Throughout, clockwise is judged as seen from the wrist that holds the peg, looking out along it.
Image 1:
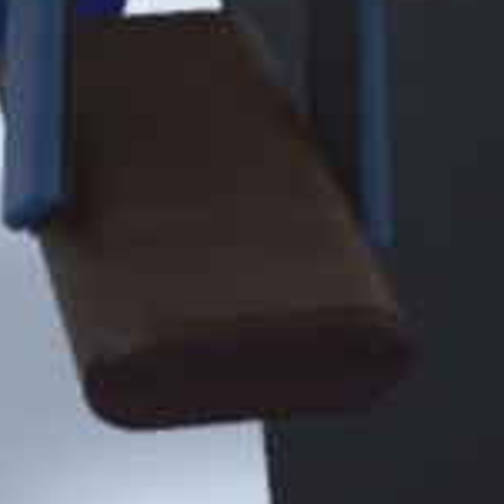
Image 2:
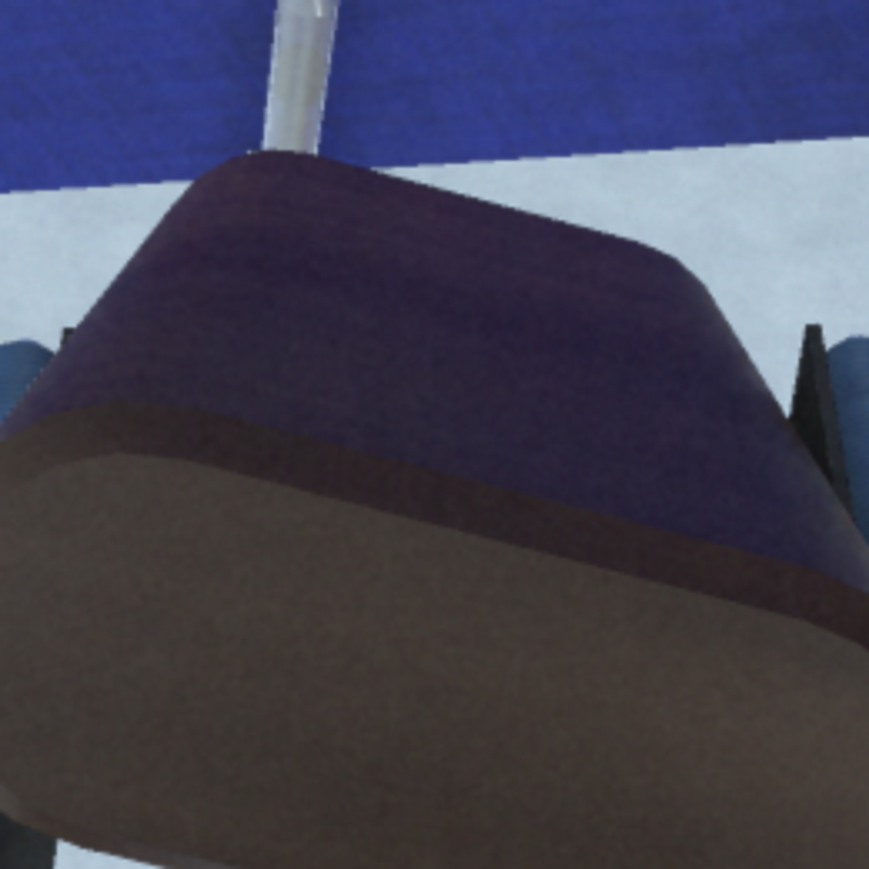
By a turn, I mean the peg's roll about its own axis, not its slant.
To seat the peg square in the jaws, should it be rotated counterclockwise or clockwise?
counterclockwise
